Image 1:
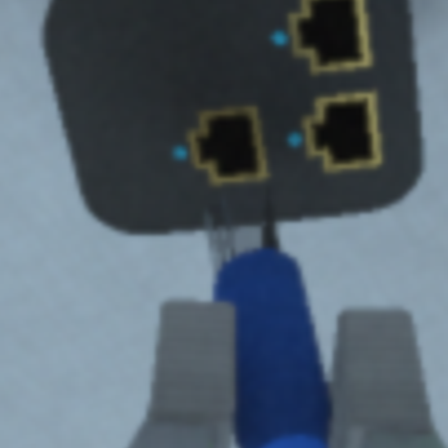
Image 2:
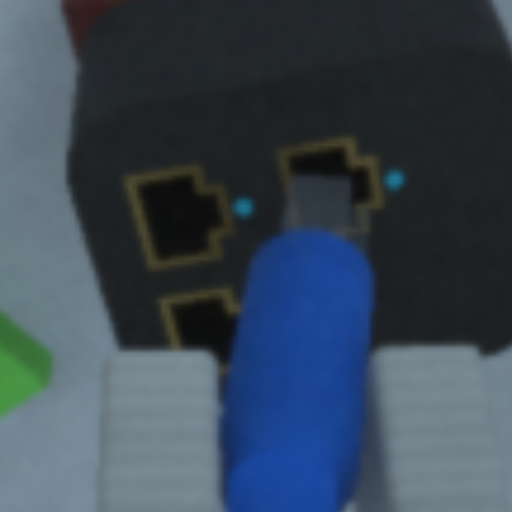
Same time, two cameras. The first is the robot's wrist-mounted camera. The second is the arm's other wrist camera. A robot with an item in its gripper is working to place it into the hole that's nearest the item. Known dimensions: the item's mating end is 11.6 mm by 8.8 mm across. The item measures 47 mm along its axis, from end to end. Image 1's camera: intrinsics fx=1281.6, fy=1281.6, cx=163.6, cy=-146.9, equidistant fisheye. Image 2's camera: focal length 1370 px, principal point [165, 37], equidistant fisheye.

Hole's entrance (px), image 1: [233, 145]
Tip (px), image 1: [242, 214]
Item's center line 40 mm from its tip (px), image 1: [282, 421]
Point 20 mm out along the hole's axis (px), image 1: [230, 224]
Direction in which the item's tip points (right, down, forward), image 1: [-0.09, -0.47, 0.88]
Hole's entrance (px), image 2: [324, 191]
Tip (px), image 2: [319, 221]
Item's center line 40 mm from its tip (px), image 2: [288, 452]
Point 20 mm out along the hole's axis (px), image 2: [340, 296]
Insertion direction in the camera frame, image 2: [0.01, -0.47, 0.88]
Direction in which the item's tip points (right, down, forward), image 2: [0.16, -0.38, 0.91]
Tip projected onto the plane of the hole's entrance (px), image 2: [310, 161]
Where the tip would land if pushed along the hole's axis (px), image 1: [243, 168]

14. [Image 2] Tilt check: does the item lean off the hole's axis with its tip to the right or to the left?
Right

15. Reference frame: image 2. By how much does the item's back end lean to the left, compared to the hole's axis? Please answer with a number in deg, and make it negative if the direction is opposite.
+7.8

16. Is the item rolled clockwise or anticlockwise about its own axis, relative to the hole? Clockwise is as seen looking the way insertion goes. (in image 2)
Clockwise

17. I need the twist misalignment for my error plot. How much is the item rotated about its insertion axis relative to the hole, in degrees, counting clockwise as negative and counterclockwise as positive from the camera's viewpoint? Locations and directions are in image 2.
-11.7°

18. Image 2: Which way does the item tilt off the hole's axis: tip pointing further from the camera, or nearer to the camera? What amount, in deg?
Further, 6.9°

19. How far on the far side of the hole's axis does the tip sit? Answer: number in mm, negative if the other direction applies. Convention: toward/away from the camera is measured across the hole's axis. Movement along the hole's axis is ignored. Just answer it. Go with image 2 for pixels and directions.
-4.6
